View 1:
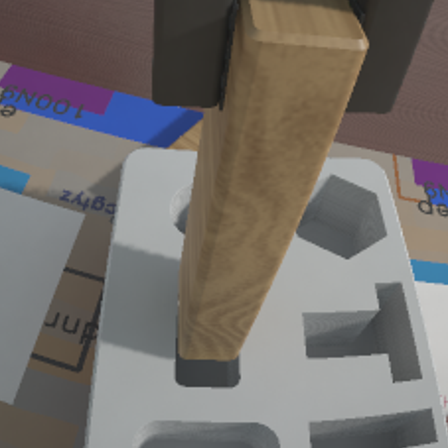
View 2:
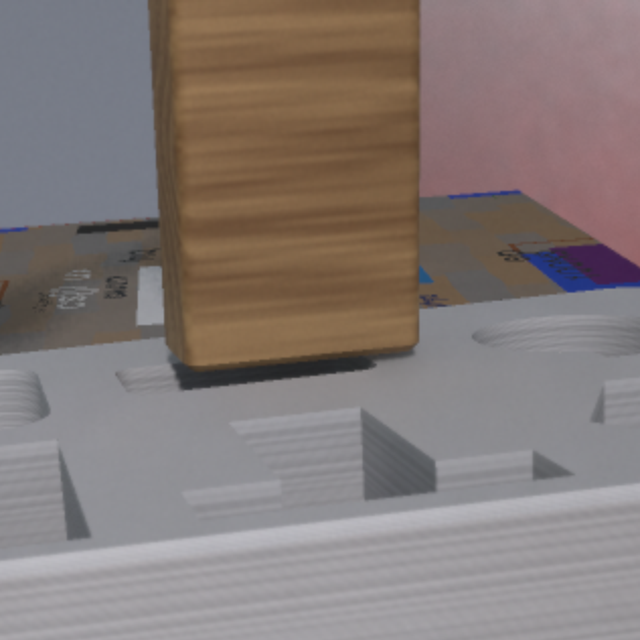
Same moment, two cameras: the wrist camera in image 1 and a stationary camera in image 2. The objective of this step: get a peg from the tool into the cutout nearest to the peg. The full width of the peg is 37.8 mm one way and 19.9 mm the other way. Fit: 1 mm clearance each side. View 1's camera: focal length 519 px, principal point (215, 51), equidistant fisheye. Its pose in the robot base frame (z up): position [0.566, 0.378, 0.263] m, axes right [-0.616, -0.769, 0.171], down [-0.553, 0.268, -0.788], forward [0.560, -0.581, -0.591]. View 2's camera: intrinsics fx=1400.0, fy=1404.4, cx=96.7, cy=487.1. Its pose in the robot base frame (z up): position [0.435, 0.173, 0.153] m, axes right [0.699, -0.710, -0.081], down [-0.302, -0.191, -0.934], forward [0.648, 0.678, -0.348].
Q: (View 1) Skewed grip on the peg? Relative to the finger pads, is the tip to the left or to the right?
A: left
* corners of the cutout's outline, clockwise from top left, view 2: (112, 370), (343, 344), (382, 368), (129, 396)
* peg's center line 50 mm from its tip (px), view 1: (227, 237)
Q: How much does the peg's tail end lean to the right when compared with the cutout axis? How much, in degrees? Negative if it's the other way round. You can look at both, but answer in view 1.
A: 2
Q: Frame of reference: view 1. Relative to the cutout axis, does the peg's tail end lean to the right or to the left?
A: right
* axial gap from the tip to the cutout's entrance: 2 mm
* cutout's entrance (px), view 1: (207, 335)
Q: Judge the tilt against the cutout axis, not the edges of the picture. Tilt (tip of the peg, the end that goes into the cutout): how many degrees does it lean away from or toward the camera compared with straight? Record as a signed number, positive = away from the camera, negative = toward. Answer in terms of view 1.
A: -2°
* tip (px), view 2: (289, 350)
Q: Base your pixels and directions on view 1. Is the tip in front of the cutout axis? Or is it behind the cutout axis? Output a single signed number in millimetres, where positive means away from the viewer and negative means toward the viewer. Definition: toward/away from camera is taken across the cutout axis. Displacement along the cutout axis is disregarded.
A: 8
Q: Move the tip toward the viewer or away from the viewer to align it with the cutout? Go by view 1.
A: toward
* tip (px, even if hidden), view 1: (206, 312)
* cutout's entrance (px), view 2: (242, 369)
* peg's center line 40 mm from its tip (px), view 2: (283, 93)
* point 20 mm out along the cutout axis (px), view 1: (213, 312)
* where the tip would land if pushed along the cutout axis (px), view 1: (206, 315)
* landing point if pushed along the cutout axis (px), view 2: (289, 363)
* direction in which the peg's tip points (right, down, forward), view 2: [0.07, 0.95, 0.31]
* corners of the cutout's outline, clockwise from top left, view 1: (178, 285), (237, 287), (240, 388), (174, 386)
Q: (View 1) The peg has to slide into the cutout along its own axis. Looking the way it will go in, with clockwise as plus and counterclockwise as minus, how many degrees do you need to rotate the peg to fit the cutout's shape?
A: +2°
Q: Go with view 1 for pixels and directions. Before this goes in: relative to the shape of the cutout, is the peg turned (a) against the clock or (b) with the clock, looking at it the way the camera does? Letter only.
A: a
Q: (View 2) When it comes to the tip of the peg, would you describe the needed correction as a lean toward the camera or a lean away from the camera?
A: Toward
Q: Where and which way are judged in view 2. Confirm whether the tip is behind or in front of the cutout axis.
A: behind
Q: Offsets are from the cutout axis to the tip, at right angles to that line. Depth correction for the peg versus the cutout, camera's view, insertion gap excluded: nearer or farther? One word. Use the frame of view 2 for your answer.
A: nearer
